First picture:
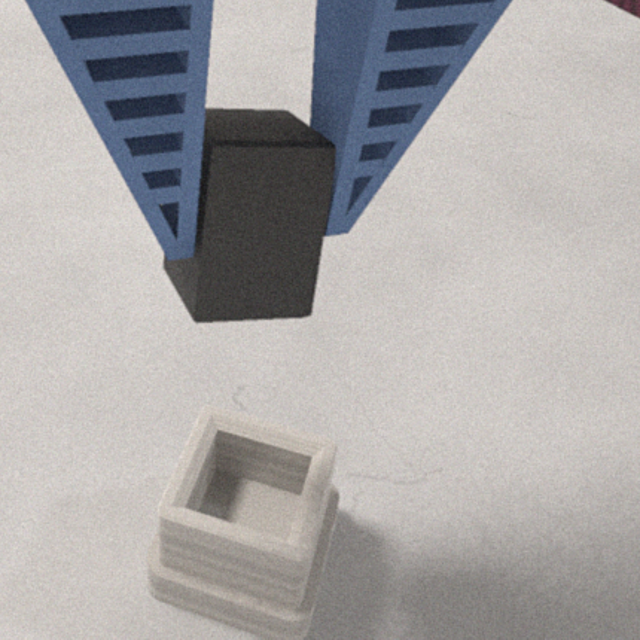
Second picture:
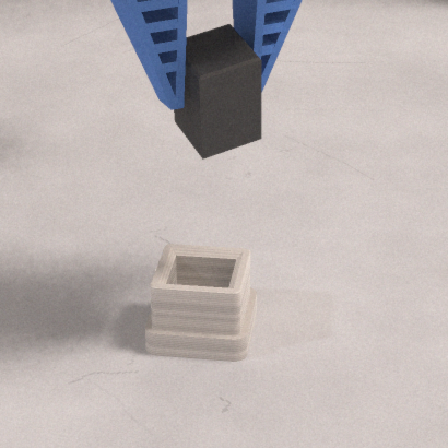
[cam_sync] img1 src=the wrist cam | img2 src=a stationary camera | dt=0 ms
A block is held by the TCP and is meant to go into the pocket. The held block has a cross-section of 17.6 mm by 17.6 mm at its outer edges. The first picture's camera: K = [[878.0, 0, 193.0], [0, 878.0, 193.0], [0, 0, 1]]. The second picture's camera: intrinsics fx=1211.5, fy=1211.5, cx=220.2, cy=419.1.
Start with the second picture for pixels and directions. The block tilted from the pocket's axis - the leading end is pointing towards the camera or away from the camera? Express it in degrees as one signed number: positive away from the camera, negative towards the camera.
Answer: 16
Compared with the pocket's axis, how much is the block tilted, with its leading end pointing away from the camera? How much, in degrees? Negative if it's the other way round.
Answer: 16
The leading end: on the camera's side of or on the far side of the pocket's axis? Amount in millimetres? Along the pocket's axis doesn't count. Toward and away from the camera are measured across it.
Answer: 0.5 mm to the far side
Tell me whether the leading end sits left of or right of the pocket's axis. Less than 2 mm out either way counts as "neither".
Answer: right
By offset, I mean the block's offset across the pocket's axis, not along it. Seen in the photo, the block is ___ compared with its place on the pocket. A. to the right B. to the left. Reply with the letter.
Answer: A
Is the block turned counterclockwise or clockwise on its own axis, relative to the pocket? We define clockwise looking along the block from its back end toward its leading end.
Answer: counterclockwise
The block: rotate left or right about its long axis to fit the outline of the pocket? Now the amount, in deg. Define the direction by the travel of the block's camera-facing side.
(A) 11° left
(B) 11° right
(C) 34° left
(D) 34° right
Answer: C
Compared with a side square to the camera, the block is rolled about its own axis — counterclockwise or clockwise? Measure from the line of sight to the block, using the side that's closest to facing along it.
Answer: counterclockwise
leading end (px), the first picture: (233, 294)
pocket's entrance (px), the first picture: (251, 475)
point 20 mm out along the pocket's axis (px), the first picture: (258, 396)
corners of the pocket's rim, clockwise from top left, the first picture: (217, 422), (313, 450), (288, 534), (184, 501)
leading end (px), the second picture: (217, 132)
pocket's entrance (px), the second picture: (201, 266)
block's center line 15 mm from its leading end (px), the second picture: (216, 86)
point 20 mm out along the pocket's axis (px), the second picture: (200, 204)
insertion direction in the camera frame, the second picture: [0.00, 0.80, 0.60]
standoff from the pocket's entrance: 41.3 mm
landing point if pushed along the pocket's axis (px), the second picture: (218, 265)
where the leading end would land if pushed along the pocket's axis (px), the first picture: (222, 472)
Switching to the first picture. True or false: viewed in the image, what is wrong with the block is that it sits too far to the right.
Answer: False
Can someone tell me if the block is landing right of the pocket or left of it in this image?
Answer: It's landing left of it.
